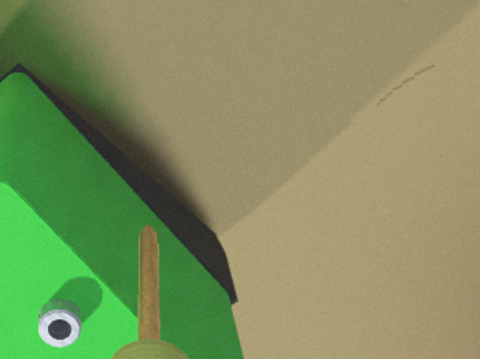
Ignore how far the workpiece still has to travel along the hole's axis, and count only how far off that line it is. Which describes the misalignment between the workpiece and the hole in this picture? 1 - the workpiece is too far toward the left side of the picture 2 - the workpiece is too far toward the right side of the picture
2
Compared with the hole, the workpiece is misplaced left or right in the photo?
Right
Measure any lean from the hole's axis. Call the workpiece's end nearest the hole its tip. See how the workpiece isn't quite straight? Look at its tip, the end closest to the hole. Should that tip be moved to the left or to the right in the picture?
Left
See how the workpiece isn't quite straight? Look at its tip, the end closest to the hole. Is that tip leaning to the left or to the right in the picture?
Right
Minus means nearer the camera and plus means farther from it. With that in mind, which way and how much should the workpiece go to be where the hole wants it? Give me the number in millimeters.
+22.9 mm
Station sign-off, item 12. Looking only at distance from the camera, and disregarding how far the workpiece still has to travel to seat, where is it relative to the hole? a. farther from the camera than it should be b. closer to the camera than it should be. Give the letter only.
b
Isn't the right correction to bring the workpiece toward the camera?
No
